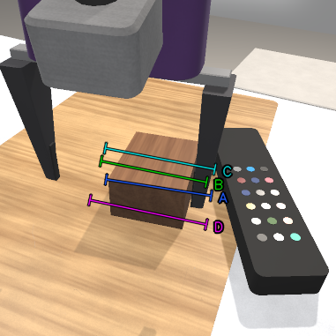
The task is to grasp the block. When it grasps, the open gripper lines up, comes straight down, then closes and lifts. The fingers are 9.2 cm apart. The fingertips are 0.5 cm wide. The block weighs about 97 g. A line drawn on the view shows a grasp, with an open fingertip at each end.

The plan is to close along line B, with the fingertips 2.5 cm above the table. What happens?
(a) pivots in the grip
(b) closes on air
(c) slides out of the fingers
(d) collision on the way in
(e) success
e
